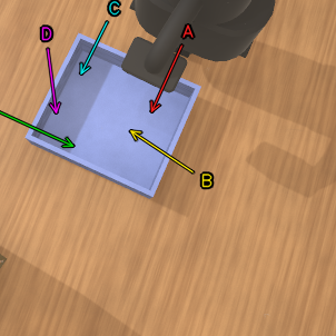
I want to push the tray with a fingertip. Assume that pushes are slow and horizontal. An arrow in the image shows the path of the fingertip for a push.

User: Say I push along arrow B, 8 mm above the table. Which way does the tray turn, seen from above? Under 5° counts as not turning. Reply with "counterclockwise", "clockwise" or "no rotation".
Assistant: no rotation
